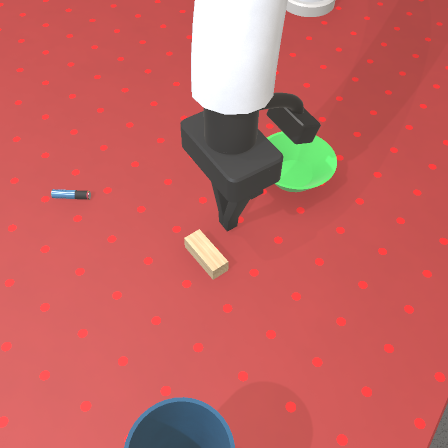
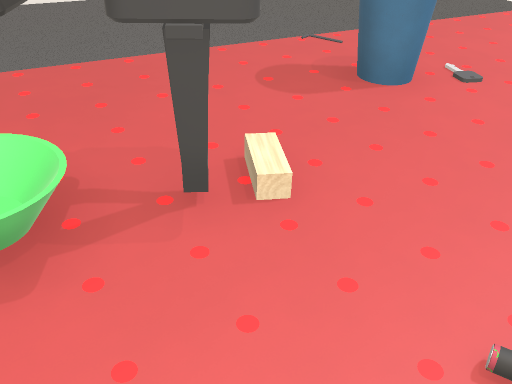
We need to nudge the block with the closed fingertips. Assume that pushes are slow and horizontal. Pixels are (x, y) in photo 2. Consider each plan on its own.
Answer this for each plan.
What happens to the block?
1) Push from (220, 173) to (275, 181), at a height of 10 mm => It slides, and turns counterclockwise by about 35° (seen from above).
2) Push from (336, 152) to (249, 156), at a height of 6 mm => It slides, and turns counterclockwise by about 45° (seen from above).
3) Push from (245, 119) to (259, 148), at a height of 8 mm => It slides along with almost no turn.
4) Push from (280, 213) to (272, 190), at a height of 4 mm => It slides along with almost no turn.
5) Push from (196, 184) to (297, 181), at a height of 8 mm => It slides, and turns counterclockwise by about 50° (seen from above).
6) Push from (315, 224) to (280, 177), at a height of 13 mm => It slides along with almost no turn.
